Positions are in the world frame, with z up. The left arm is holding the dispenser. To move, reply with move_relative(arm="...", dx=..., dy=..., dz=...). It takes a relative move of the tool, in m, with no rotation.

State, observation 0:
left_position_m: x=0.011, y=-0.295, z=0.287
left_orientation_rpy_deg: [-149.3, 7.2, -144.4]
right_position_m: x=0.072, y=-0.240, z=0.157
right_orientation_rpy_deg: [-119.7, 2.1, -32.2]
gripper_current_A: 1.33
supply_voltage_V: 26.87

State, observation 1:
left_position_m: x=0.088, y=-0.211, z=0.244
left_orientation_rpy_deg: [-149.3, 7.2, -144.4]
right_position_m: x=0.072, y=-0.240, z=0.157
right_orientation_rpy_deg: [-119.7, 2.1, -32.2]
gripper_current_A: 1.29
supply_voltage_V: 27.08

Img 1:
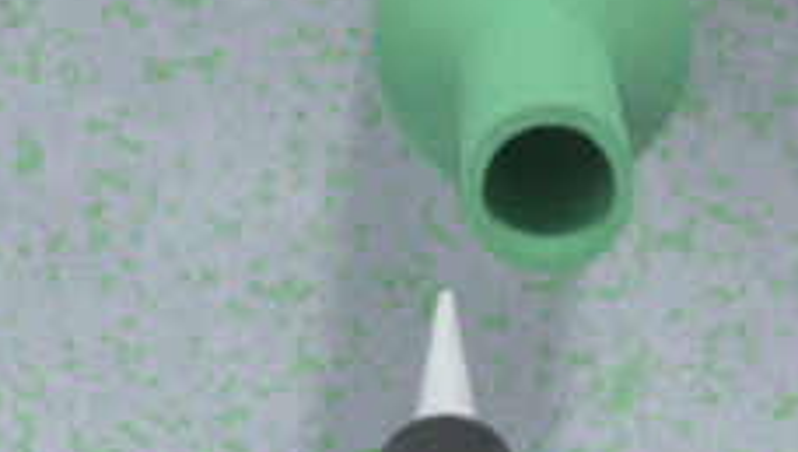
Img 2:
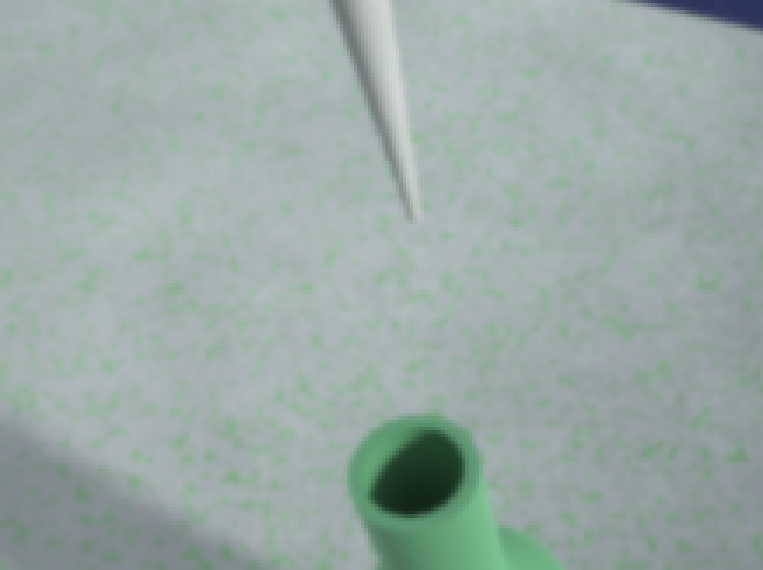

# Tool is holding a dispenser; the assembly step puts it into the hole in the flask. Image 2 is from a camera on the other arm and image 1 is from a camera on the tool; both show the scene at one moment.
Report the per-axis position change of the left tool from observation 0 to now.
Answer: x=0.077, y=0.084, z=-0.043
